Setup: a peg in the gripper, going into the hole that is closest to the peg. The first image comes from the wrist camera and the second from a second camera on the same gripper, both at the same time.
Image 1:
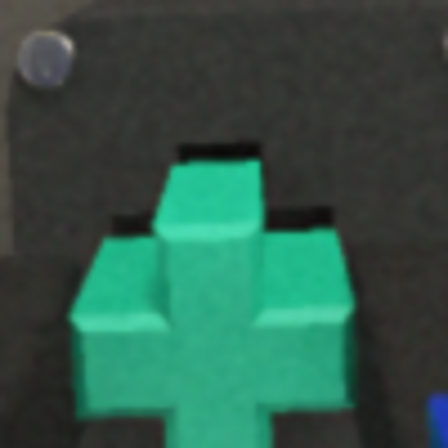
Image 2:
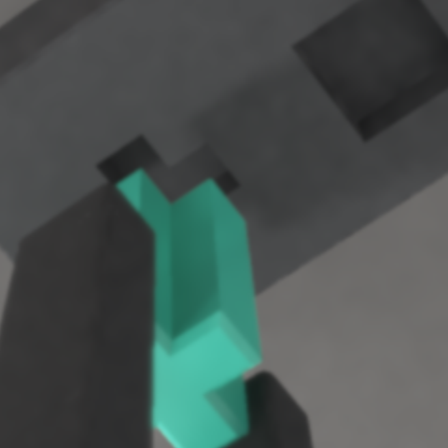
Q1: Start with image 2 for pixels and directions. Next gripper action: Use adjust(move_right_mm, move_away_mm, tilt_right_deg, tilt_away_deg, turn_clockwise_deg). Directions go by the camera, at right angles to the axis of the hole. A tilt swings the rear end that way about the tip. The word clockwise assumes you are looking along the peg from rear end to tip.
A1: adjust(-0.2, 0.2, 0, 0, 0)
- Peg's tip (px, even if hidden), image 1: [221, 275]
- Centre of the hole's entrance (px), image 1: [223, 253]
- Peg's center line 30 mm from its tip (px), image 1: [216, 340]
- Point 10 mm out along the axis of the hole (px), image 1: [222, 270]
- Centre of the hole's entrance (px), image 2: [163, 204]
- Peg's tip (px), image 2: [164, 237]
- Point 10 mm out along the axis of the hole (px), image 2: [163, 233]
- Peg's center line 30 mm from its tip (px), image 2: [164, 346]
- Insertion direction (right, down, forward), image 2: [0.03, -0.27, 0.96]
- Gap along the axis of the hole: 11.5 mm
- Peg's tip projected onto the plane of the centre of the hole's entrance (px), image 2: [164, 203]
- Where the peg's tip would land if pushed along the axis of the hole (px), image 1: [223, 255]
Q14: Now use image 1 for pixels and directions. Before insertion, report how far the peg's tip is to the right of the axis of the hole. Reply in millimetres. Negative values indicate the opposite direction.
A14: 0.0
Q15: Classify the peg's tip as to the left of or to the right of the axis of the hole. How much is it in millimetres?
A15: 0.0 mm
